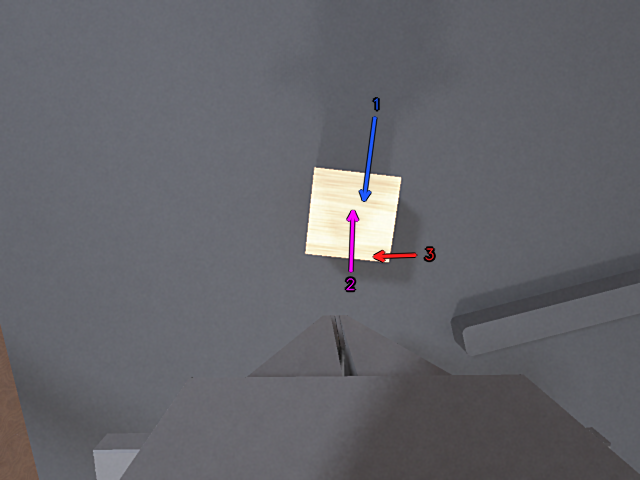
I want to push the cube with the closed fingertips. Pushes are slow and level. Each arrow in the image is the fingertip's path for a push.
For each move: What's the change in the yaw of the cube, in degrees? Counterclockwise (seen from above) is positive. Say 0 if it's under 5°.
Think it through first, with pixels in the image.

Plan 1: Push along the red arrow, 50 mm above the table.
Center of mass: [347, 213]
Path: [415, 255] to [375, 256]
Looking along the push, its line passes 29 mm left of the center of mass.
Pushing on the left turns it clockwise.
Answer: -17
